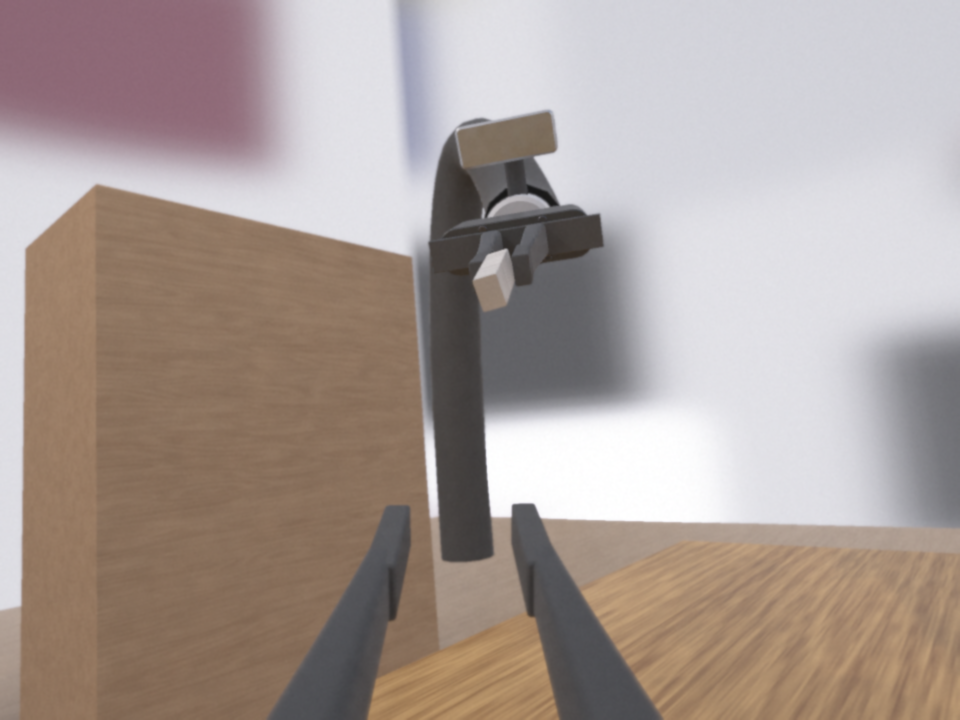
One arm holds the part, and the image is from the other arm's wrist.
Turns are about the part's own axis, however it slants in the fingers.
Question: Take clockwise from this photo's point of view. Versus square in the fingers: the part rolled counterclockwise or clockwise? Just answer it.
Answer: Counterclockwise
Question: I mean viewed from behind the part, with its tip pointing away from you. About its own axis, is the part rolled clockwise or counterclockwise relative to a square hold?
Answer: Clockwise
